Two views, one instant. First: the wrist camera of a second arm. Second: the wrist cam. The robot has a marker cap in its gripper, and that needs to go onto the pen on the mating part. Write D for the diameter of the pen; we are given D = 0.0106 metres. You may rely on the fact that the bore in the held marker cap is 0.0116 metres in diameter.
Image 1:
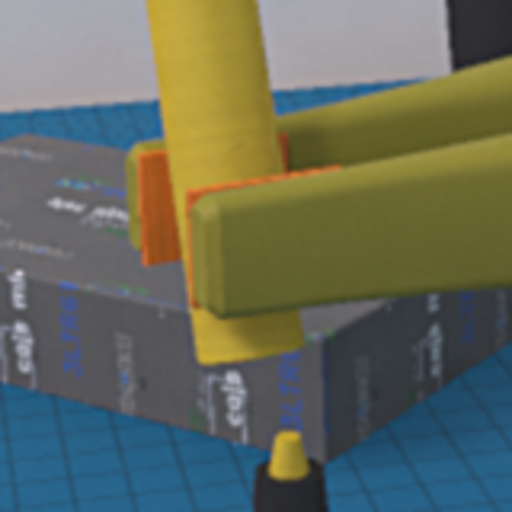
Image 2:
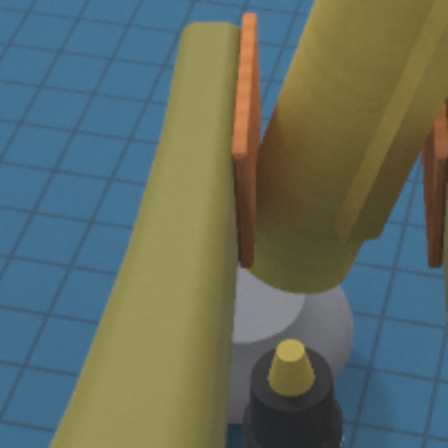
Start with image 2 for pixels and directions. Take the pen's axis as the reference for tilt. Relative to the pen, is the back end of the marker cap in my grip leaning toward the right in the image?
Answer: Yes
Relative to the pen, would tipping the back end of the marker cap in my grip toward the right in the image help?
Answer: No
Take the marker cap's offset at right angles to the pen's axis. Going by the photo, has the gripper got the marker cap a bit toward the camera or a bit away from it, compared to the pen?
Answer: A bit away from the camera, 5 mm.
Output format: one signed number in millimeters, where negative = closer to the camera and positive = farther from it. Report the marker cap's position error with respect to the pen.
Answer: 5
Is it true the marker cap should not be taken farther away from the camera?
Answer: Yes
